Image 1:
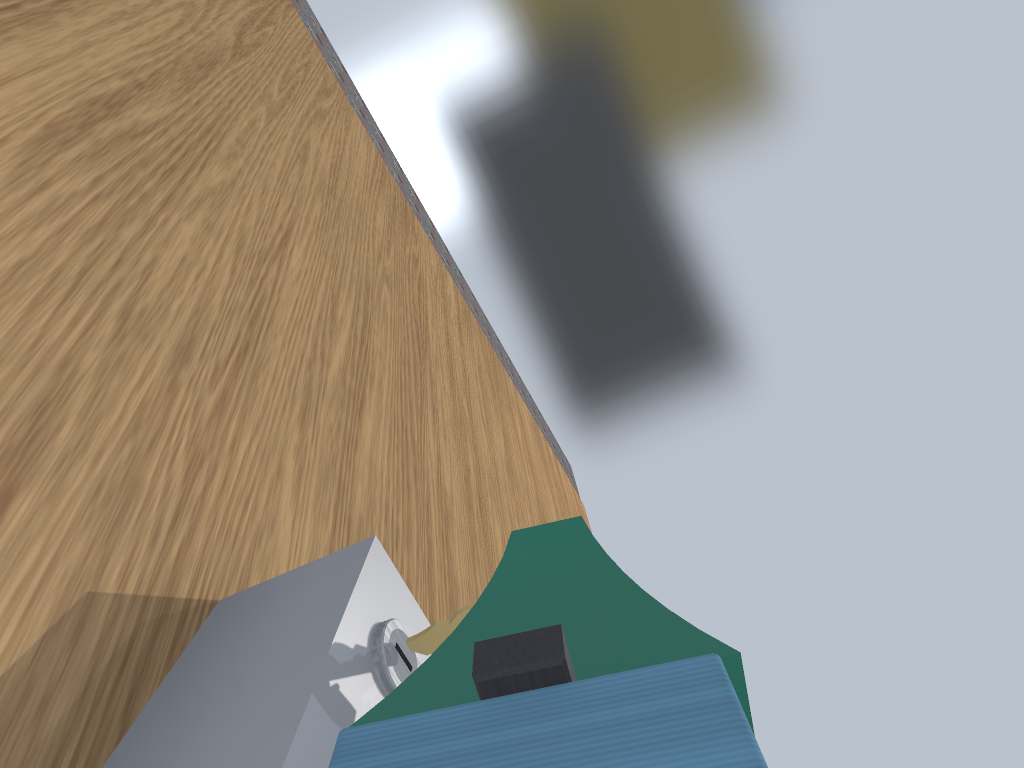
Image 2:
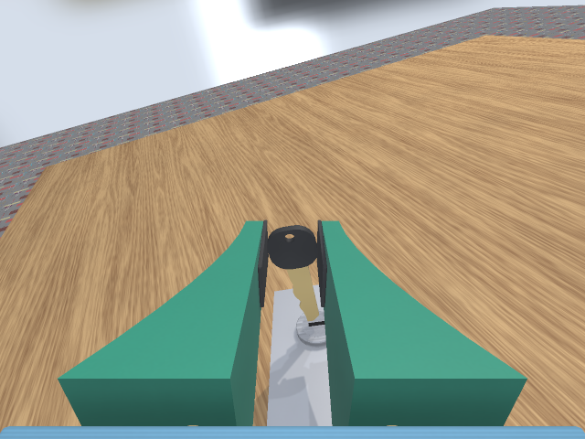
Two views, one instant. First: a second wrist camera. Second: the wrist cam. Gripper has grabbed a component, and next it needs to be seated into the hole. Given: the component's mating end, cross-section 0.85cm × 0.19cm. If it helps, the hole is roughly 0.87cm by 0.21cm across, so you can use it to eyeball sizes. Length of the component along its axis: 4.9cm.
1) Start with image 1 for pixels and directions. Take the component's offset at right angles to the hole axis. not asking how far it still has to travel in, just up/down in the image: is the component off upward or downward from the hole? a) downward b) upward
b
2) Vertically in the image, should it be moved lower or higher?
Lower
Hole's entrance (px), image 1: (403, 657)
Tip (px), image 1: (409, 644)
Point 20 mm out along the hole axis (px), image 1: (473, 630)
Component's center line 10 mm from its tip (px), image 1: (444, 631)
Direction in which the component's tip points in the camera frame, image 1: [-0.90, 0.39, 0.16]
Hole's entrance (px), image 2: (318, 323)
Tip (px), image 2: (310, 319)
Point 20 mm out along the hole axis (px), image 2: (310, 290)
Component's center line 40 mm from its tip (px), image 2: (292, 248)
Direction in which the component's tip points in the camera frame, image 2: [0.20, 0.82, 0.54]
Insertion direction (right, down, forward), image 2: [0.20, 0.83, 0.53]
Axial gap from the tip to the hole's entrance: 3.1 mm
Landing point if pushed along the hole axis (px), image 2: (311, 324)
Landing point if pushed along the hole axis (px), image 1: (398, 648)
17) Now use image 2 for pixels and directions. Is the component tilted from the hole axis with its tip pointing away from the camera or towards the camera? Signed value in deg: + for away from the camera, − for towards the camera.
+0.9
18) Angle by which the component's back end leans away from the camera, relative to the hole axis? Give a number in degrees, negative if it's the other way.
-0.9
